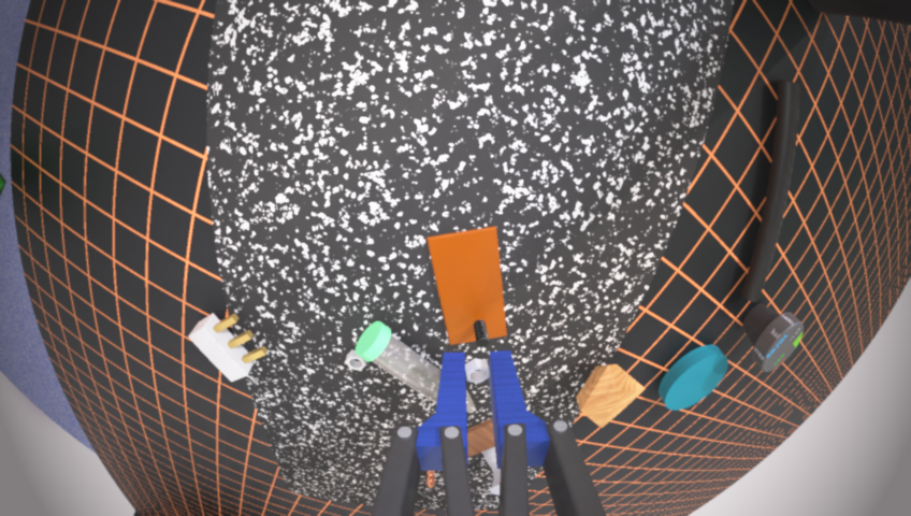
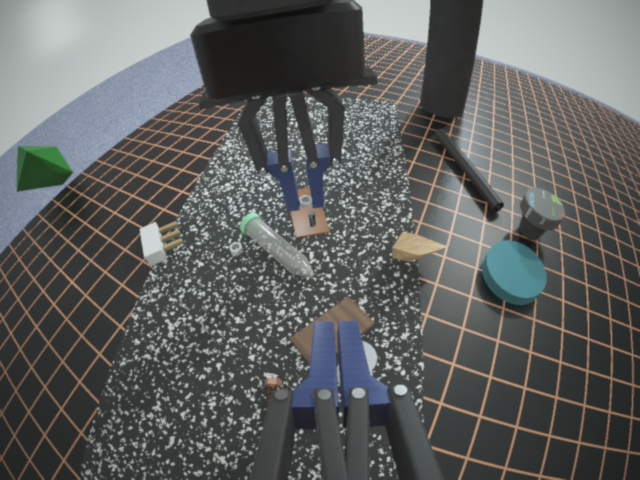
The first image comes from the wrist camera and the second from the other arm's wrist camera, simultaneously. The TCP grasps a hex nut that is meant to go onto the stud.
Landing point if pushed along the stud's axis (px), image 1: (473, 347)

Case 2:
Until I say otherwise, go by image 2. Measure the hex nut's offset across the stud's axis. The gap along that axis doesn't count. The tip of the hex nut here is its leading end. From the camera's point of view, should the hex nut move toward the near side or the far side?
Toward the far side.

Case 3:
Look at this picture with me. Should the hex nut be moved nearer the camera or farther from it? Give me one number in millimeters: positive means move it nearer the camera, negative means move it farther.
-2 mm
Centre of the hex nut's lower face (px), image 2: (305, 204)
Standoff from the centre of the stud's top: 12 mm
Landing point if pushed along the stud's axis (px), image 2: (306, 215)
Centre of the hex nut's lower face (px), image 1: (476, 366)
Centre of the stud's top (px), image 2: (311, 213)
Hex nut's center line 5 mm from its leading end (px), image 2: (305, 199)
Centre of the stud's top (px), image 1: (482, 343)

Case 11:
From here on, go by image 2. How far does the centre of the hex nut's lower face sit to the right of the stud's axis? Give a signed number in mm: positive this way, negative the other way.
-4

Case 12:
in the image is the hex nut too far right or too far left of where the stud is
too far left
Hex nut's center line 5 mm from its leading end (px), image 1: (478, 374)
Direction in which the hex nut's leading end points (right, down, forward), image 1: [-0.14, -0.50, 0.85]
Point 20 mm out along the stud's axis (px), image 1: (488, 375)
